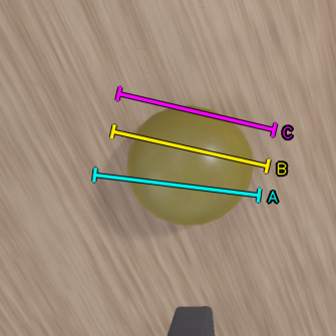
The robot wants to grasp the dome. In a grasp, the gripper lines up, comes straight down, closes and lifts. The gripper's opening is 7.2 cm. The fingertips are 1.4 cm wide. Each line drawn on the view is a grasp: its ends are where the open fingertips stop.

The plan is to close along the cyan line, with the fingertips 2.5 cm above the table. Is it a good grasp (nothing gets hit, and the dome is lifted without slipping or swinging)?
No.
